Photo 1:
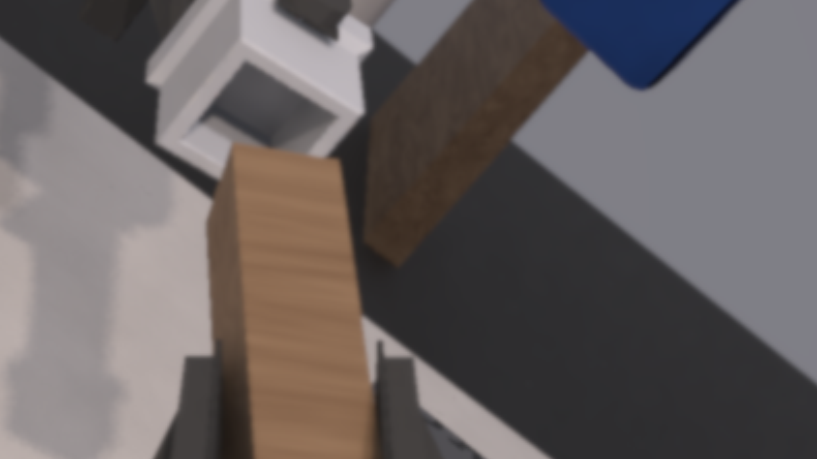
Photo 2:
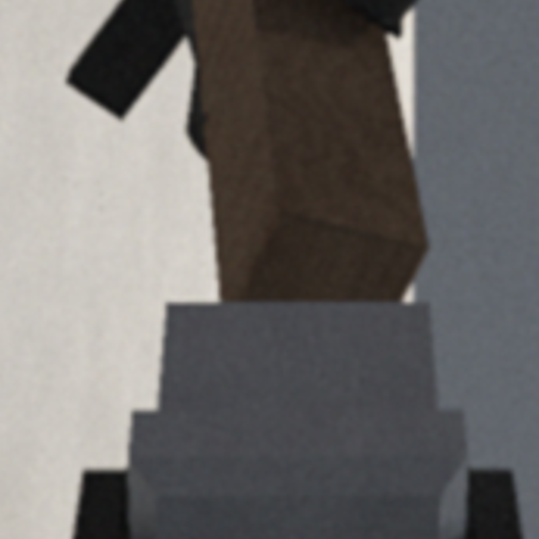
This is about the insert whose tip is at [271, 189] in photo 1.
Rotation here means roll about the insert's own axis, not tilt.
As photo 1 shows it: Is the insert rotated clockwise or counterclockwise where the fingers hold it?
clockwise
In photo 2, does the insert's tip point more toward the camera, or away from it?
toward
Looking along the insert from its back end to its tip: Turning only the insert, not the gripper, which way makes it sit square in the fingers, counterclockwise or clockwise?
counterclockwise
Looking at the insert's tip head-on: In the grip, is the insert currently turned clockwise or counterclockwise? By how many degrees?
counterclockwise, 16 deg
